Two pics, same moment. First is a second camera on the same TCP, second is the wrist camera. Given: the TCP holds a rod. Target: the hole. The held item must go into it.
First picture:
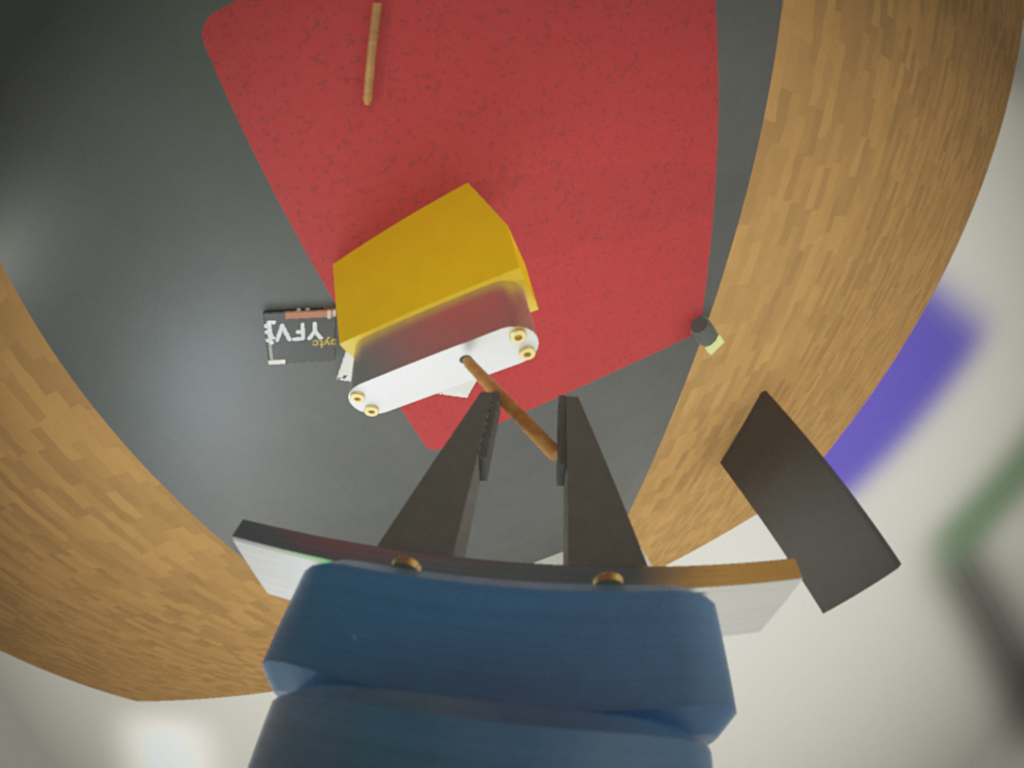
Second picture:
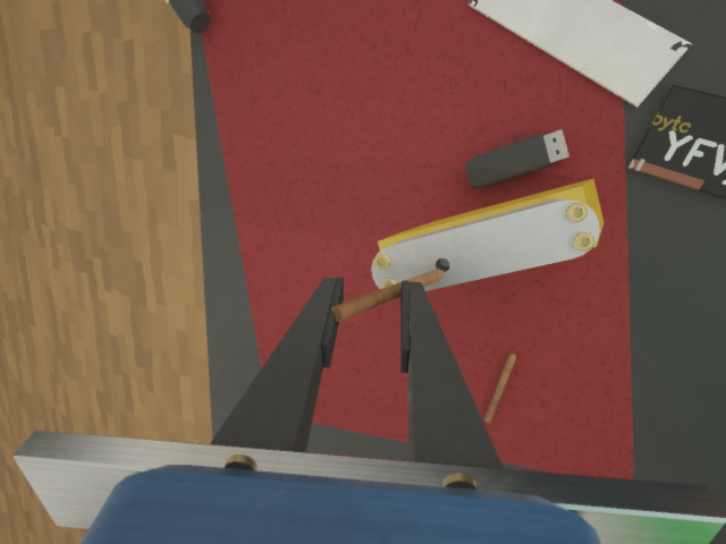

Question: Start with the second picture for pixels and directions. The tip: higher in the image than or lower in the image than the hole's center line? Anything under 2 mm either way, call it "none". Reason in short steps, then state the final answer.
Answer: Tip at (441, 273), hole at (442, 265)
Gap along the axis ≈ 2.3 mm
Pushed straight in, it lands at (441, 272)
Its miss has a component of 7.2 px toward the bottom of the picture
Scale that way ≈ 2.79 px/mm
Offset = 7.2 / 2.79 = 2.6 mm
Answer: Lower
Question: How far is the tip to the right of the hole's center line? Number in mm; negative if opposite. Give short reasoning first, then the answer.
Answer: Tip at (441, 273), hole at (442, 265)
Gap along the axis ≈ 2.3 mm
Pushed straight in, it lands at (441, 272)
Its miss has a component of 0.4 px to the left
Scale that way ≈ 2.87 px/mm
Offset = 0.4 / 2.87 = 0.1 mm
Answer: -0.1
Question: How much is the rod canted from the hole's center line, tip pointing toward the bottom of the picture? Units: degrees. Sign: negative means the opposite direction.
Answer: -5
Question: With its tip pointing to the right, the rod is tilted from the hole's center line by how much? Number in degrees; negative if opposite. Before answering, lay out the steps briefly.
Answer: Tip at (441, 273)
50 mm back along its center line: (336, 313)
If it were straight, that would be at (415, 309)
The difference has a component of 84.1 px to the left
At about 3.79 px/mm, that's 84.1 / 3.79 = 22.2 mm
Its back end leans asin(22.2 / 50) = 26° that way, so its tip points to the right
Answer: 26
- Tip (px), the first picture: (465, 359)
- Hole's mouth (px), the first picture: (465, 359)
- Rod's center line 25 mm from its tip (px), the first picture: (505, 401)
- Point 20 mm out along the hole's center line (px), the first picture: (470, 404)
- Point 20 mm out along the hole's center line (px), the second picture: (434, 275)
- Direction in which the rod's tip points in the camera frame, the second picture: [0.70, -0.21, 0.68]
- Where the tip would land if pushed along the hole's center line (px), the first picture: (465, 354)
